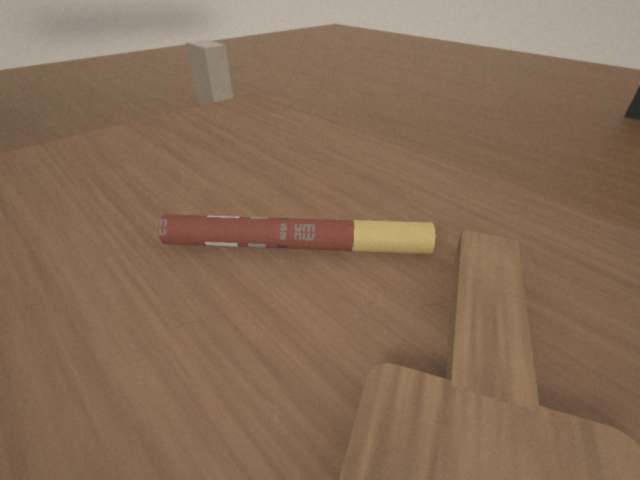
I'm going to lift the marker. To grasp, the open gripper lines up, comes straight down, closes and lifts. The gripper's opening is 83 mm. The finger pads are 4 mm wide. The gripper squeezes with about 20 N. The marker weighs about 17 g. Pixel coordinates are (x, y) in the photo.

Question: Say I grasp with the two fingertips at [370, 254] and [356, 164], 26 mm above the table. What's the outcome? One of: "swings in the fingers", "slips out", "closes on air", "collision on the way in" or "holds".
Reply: closes on air
